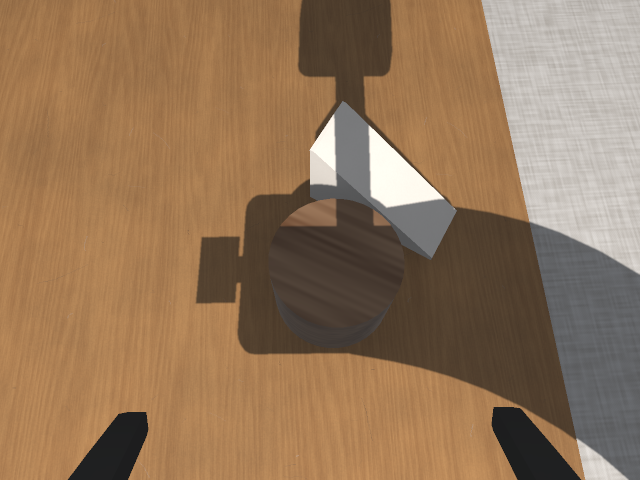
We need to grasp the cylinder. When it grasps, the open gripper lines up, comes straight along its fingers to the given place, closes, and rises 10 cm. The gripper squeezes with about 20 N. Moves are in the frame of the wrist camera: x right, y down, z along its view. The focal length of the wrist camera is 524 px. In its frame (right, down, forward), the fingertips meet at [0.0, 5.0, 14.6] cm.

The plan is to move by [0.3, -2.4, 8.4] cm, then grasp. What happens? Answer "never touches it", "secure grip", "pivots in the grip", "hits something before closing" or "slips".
secure grip

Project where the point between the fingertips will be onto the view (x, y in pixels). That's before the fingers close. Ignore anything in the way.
[328, 298]

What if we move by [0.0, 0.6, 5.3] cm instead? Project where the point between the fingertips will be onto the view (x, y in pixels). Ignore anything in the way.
[320, 387]

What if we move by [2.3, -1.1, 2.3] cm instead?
[391, 360]

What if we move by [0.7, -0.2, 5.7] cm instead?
[338, 363]

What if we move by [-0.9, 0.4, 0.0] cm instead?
[287, 431]

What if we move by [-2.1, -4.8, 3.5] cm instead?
[260, 244]
